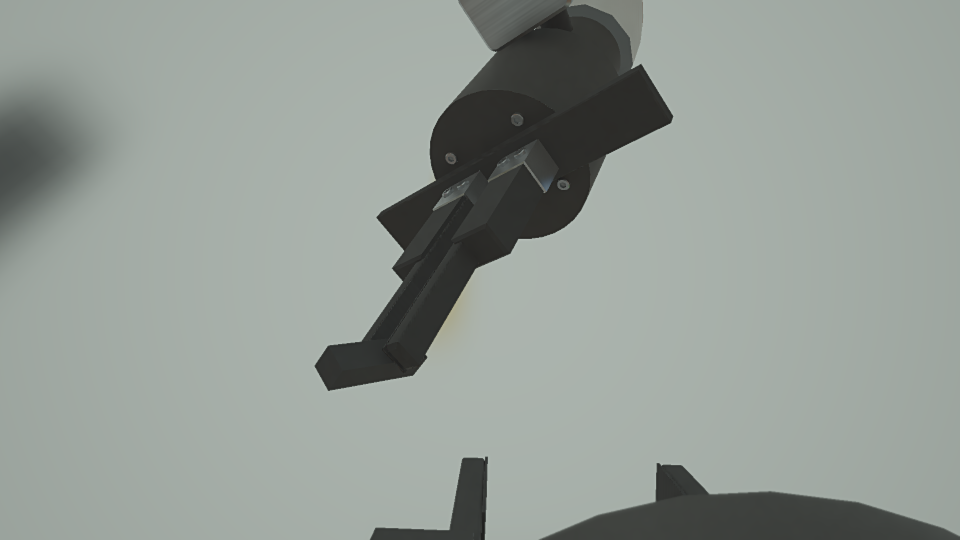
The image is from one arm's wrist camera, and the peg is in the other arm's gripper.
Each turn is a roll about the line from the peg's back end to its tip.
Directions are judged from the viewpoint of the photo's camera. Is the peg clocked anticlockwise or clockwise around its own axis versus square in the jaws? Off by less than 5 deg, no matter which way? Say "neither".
Anticlockwise

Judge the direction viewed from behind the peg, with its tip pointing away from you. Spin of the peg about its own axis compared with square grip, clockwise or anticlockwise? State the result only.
Clockwise

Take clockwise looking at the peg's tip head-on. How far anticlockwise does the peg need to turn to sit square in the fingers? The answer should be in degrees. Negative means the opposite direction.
-27
